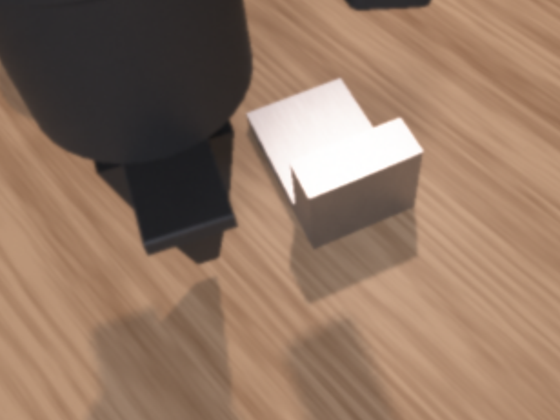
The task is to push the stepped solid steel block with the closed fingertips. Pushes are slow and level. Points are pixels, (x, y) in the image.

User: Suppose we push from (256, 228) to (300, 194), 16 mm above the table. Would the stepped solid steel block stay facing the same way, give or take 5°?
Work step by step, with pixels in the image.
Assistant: In the image, it goes mostly right.
The center of mass is at (339, 167).
The push's line passes through the center of mass.
Pushing right, through the center of mass, slides it with almost no turn.
Answer: Yes.
